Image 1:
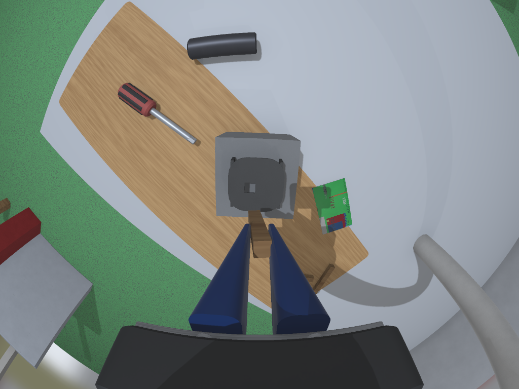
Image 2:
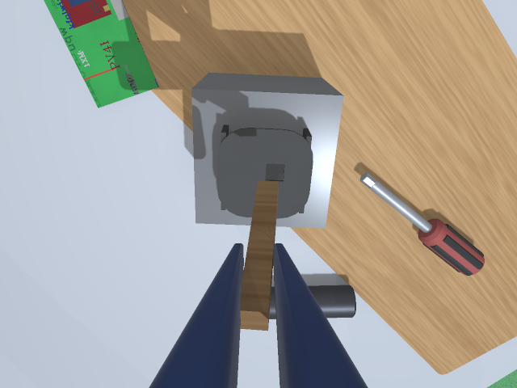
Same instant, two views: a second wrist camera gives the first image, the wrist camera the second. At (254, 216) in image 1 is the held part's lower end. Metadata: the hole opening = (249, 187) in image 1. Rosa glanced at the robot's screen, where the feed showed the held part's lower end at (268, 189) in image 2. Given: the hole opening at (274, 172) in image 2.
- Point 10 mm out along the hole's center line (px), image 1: (249, 191)
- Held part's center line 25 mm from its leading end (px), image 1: (256, 224)
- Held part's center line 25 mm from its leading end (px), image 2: (264, 224)
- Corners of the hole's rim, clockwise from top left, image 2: (266, 163), (284, 164), (283, 181), (265, 180)
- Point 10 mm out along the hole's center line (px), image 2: (275, 179)
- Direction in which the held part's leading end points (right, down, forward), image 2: [0.09, -0.59, 0.80]
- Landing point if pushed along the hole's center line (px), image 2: (266, 157)
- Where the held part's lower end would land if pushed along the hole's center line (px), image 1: (254, 196)

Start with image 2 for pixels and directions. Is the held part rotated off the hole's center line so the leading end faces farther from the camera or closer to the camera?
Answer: Closer

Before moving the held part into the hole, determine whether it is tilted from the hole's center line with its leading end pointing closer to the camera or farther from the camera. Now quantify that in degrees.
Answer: 11 degrees closer

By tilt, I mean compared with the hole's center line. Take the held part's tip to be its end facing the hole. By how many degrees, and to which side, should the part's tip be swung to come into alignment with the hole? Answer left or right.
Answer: 6 degrees, left

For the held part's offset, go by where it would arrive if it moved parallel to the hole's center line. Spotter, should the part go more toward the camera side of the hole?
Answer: No

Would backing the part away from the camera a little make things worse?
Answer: No

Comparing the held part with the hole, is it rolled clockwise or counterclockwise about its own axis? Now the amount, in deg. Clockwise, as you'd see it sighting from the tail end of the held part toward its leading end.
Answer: 3 degrees counterclockwise

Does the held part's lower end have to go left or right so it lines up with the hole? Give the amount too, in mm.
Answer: 4.3 mm right

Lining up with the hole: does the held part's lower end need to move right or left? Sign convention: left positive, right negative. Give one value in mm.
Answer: -4.3

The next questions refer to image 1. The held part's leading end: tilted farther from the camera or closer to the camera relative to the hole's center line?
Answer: Farther

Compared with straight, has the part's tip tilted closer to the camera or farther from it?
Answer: Farther from the camera.
